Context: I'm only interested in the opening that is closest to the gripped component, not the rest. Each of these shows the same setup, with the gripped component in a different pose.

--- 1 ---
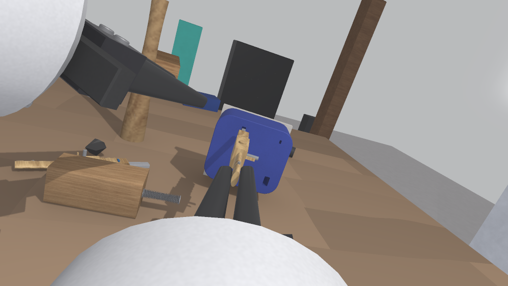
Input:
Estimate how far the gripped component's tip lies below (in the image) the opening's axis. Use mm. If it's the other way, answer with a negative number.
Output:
-0.1

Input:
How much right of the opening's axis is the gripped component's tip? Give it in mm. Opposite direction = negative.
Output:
0.0
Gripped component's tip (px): (242, 132)

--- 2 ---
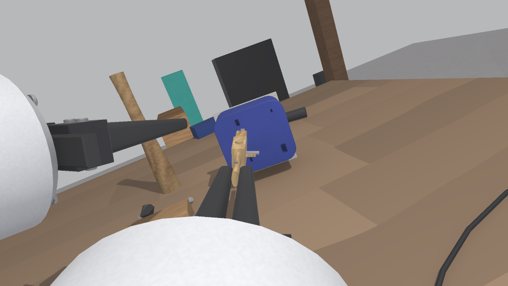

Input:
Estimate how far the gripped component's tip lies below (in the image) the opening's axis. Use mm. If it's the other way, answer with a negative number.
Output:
0.9

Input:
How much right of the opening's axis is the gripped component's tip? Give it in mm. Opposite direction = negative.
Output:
4.2
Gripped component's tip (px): (242, 132)
